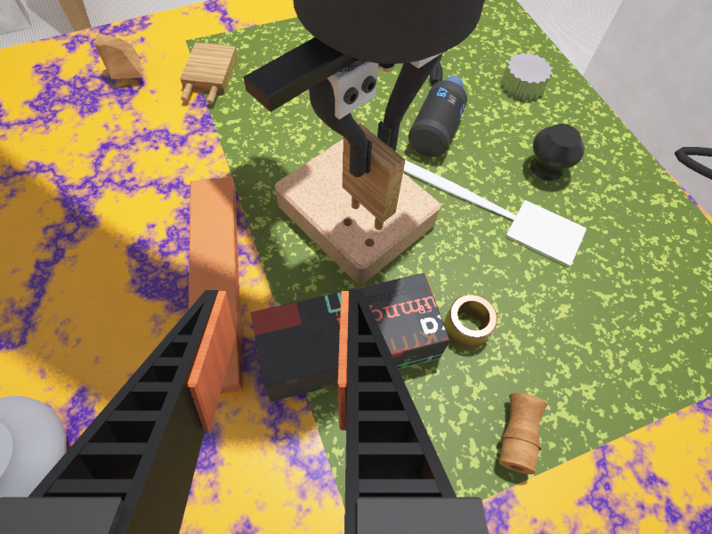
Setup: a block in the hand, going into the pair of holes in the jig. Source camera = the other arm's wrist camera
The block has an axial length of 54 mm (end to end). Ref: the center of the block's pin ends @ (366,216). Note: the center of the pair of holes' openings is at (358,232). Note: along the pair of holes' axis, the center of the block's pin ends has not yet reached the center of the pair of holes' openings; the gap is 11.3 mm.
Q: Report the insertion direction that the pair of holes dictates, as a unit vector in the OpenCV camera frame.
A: [-0.03, 0.48, 0.88]

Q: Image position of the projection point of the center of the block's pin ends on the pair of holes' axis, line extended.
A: (359,220)

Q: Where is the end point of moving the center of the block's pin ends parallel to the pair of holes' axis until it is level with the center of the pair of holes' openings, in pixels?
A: (365,228)

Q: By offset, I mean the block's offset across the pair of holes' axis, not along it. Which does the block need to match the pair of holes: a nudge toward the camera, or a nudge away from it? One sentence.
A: It needs a nudge toward the camera.

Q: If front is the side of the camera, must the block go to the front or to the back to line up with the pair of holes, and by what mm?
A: To the front, 3.0 mm.

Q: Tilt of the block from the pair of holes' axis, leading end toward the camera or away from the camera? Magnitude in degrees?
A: 0°

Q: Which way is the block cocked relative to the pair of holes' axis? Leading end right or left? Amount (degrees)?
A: 0°
